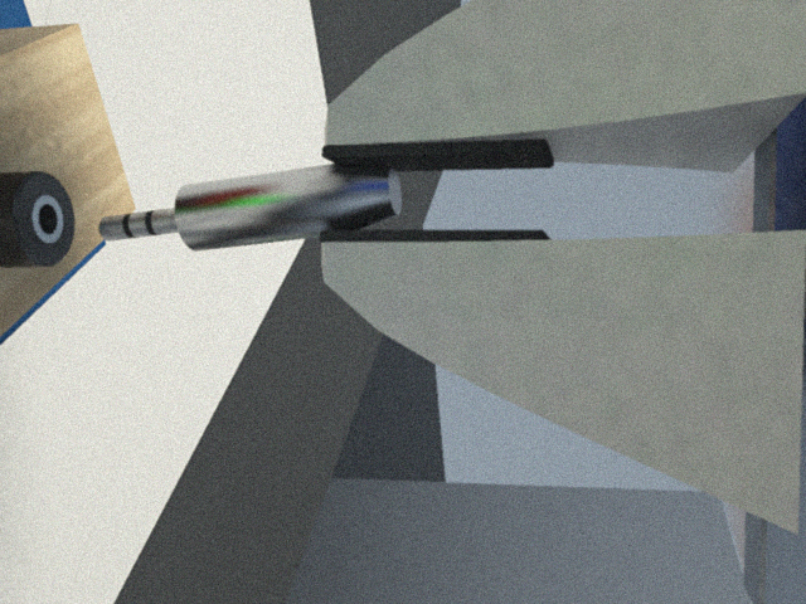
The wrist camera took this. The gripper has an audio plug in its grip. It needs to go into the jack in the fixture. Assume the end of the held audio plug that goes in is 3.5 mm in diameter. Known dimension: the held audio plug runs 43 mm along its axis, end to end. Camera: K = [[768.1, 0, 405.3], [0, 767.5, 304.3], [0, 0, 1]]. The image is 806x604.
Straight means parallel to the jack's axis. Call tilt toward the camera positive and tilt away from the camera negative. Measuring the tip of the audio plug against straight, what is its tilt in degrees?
-3°
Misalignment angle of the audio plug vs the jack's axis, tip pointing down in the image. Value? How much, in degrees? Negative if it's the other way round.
5
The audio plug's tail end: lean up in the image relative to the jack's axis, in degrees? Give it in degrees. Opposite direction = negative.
5
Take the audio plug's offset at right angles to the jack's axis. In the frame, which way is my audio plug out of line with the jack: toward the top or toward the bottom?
bottom
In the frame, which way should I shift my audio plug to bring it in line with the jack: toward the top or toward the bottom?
top
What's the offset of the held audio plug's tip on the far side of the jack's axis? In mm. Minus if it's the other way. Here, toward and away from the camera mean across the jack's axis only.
7.2
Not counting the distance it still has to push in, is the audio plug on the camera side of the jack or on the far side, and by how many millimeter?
On the far side, 7.2 mm.
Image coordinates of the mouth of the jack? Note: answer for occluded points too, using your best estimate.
(47, 219)
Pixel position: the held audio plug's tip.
(103, 229)
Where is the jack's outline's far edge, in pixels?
(57, 219)
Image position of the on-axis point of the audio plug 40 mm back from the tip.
(373, 194)
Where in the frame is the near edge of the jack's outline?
(37, 219)
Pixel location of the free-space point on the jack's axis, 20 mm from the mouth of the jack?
(187, 214)
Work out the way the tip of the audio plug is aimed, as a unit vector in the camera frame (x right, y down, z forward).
[-0.96, 0.09, 0.25]
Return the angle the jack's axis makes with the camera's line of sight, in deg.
55 degrees
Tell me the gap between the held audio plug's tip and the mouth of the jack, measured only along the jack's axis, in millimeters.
3.6 mm
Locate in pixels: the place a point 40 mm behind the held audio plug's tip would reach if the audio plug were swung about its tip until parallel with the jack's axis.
(380, 221)
